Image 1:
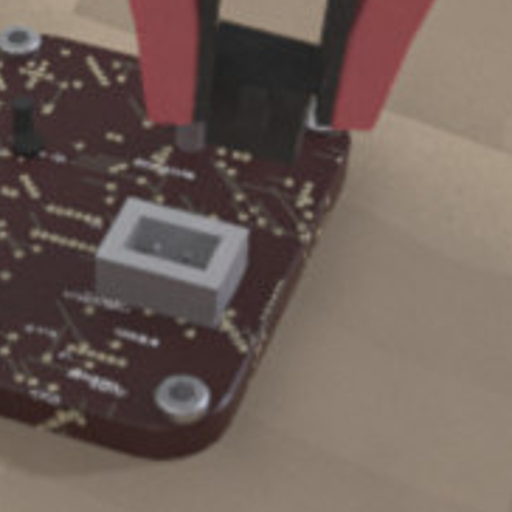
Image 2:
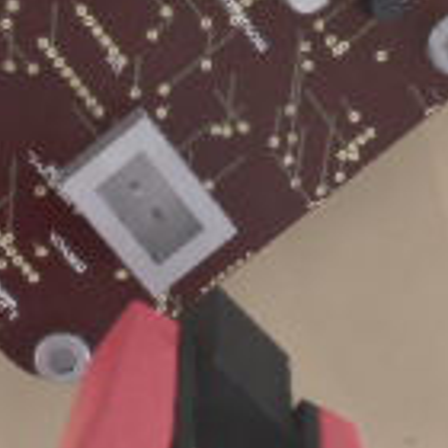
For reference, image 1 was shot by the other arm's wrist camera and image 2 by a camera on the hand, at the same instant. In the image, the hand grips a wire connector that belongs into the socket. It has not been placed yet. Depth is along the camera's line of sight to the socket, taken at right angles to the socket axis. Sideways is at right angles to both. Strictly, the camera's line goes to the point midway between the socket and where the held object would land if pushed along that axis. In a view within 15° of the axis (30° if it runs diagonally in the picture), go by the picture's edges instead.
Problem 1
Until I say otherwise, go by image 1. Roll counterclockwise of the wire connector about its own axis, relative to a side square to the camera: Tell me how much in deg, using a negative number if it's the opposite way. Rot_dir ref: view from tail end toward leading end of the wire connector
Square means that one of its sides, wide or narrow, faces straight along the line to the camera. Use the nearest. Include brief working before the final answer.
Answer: Across its leading end, its midline runs from [210, 122] to [300, 146]
Square to the camera, that would run from [208, 128] to [301, 140]
So it's rolled about 9° clockwise
So: -9
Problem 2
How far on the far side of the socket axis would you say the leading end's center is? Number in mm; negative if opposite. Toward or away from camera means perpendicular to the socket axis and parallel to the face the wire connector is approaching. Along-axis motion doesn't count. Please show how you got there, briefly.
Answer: Image 1: leading end at [255, 134], socket at [172, 242]
Image 2: leading end at [229, 337], socket at [150, 209]
Let g be the gap along the axis, d the offset away from image 1's camera, and s the offset to the right in image 1
s ≈ 9.6 mm
In image 1 it looks 13.4 mm out along the axis: 0.74 g + 0.67 d - 0.02 s = 13.4
In image 2 it looks 2.2 mm across the axis (right is positive): 0.84 d + 0.54 s = 2.2
Solving: g = 21.6 mm, d = -3.6 mm
So: -3.6
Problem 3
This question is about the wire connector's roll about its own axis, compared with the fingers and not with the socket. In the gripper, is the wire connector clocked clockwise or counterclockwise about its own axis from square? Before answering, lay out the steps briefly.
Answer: Across its leading end, its midline runs from [210, 122] to [300, 146]
Square in the fingers, that would run from [208, 132] to [302, 136]
So it's rolled about 15° clockwise
So: Clockwise
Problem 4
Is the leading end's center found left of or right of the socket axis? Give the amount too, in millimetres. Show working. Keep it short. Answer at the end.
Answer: Leading end at [255, 134], socket at [172, 242]
Gap along the axis ≈ 21.5 mm
Pushed straight in, it lands at [244, 265]
Its miss has a component of 73.1 px right
Scale that way ≈ 7.61 px/mm
Offset = 73.1 / 7.61 = 9.6 mm
So: Right, 9.6 mm
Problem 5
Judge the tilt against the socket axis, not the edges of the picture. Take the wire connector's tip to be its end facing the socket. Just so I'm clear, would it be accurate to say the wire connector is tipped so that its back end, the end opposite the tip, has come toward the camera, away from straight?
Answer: Yes
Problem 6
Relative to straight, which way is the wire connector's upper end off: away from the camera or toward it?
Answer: Its upper end is off toward the camera.
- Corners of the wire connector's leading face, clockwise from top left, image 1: [218, 100], [307, 124], [293, 168], [202, 144]
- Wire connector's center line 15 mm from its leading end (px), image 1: [266, 58]
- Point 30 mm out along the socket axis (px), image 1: [180, 54]
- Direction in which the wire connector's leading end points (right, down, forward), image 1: [0.00, 0.39, 0.92]
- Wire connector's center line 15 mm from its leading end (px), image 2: [229, 424]
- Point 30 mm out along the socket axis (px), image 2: [182, 283]
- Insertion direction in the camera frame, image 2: [-0.15, -0.39, 0.91]
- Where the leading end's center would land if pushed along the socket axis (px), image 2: [200, 279]
